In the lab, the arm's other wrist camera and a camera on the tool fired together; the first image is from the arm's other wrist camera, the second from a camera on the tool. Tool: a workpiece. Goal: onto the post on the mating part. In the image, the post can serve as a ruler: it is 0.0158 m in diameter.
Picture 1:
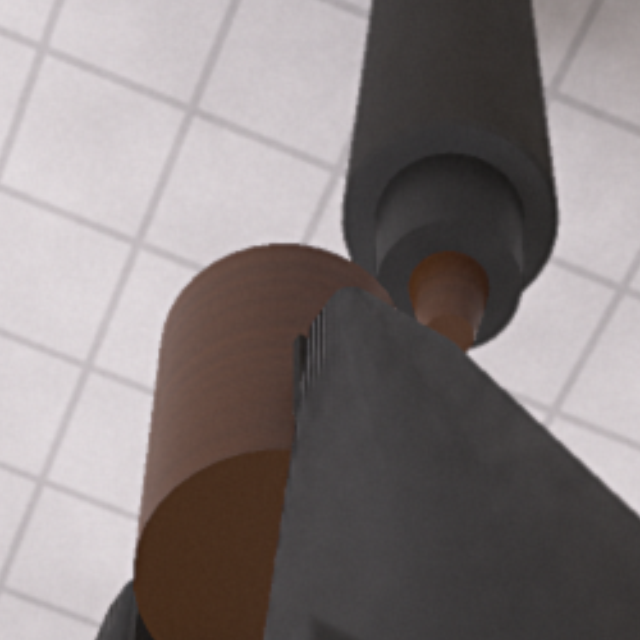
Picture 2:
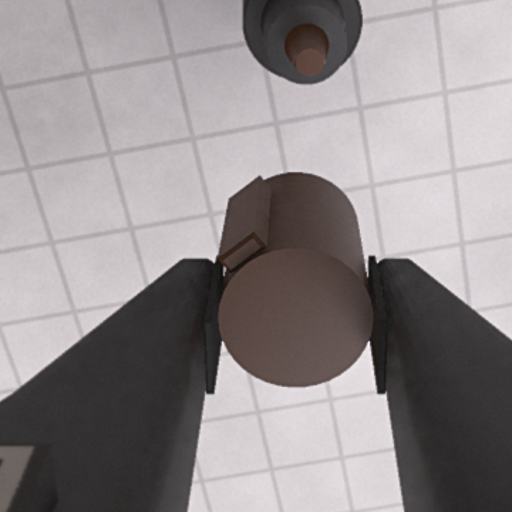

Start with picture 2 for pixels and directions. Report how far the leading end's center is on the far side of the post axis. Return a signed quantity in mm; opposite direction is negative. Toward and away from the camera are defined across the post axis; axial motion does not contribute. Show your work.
Picture 2: leading end at (295, 231), post at (309, 62)
Picture 1: leading end at (283, 354), post at (448, 337)
Let g be the gap along the axis, d the offset away from picture 2's camera, and s the offset to the right in picture 2
s ≈ -5.6 mm
In picture 2 it looks 23.8 mm out along the axis: 0.28 g + 0.96 d + 0.06 s = 23.8
In picture 1 it looks 1.4 mm out along the axis: 0.45 g - 0.41 d + 0.8 s = 1.4
Solving: g = 28.4 mm, d = 16.9 mm
Answer: 16.9

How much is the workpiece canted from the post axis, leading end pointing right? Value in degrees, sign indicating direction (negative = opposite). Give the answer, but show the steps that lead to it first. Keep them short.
Leading end at (295, 231)
20 mm back along its center line: (295, 286)
If it were straight, that would be at (301, 297)
The difference has a component of 4.4 px left
At about 7.67 px/mm, that's 4.4 / 7.67 = 0.6 mm
Its tail end leans asin(0.6 / 20) = 2° that way, so its leading end points right
Answer: 2

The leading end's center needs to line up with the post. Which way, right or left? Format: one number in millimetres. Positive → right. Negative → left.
5.6

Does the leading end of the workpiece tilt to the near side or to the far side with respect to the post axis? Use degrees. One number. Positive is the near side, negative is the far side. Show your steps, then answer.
If it were straight, the workpiece would be seen about 25° from end-on
It's seen about 21° from end-on
Its tail end leans 25 - 21 = 4° to the near side, so its leading end points to the far side
Answer: -4

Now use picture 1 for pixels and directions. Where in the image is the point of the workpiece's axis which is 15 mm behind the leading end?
(284, 455)

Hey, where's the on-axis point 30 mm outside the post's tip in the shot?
(447, 509)

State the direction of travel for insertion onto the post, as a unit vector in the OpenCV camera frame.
[0.09, -0.47, 0.88]

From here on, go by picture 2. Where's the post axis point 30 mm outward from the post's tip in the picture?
(320, 122)

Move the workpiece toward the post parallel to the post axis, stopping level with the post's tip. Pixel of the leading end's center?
(289, 161)

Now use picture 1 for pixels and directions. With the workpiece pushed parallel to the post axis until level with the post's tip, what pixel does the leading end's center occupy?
(309, 209)
